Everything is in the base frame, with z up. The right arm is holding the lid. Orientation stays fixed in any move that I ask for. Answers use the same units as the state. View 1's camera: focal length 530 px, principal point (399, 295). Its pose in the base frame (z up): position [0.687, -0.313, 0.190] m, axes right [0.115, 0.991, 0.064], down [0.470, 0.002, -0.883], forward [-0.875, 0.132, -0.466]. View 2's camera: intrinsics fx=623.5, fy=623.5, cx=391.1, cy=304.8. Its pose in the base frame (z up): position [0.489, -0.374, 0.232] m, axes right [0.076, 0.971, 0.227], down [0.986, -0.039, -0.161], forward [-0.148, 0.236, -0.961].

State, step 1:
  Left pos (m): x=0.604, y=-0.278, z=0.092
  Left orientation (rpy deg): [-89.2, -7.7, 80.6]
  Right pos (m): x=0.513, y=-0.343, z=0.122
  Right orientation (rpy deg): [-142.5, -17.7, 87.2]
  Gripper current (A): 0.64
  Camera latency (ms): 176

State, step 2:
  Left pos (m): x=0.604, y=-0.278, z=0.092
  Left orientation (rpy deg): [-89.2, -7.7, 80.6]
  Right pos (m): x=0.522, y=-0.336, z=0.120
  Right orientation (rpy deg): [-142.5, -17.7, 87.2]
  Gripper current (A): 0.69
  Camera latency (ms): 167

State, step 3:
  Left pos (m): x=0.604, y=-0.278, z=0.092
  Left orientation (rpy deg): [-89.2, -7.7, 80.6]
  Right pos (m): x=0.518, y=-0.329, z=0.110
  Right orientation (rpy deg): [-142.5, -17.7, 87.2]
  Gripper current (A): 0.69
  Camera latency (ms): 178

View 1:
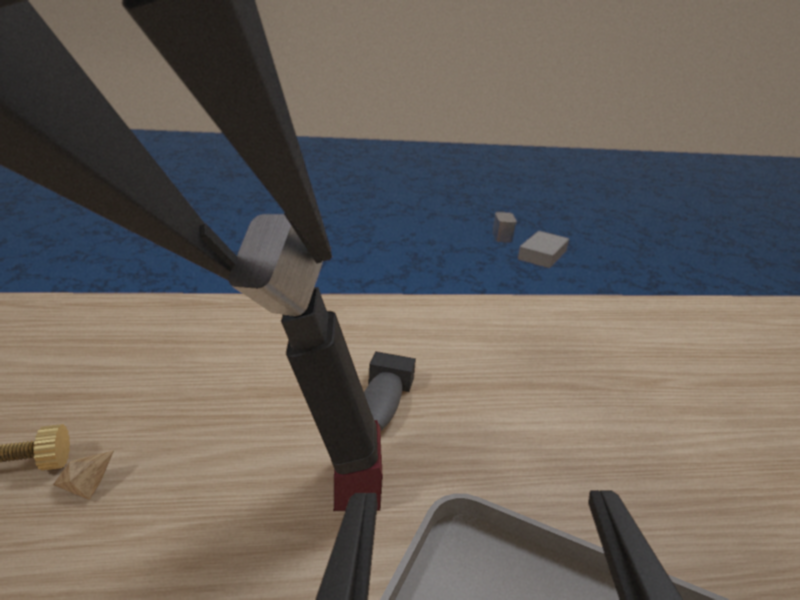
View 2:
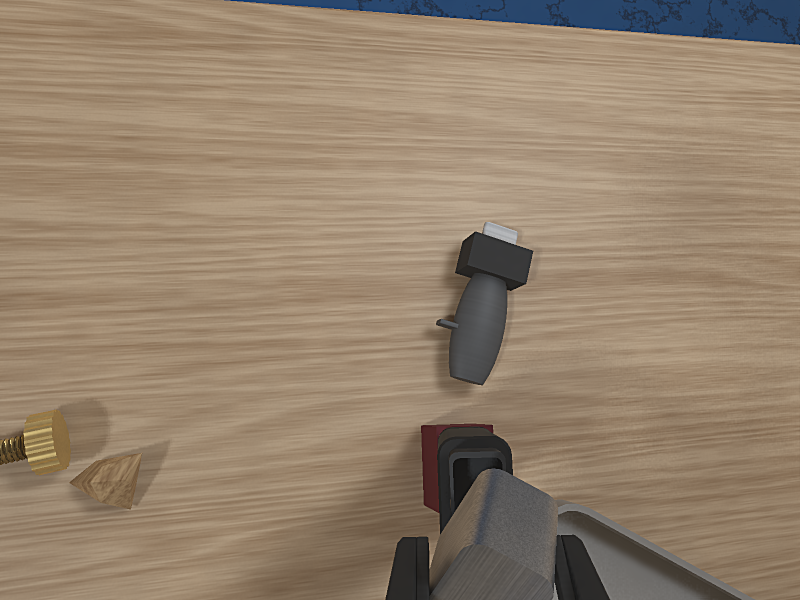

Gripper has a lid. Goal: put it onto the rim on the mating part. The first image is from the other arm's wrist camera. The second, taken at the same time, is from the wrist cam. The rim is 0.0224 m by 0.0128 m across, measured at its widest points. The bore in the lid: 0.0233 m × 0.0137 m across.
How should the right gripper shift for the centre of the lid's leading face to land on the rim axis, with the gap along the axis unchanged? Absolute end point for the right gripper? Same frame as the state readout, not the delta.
x=0.515, y=-0.331, z=0.109
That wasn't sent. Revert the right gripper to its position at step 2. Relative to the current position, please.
x=0.004, y=-0.007, z=0.010
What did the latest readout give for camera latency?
178 ms
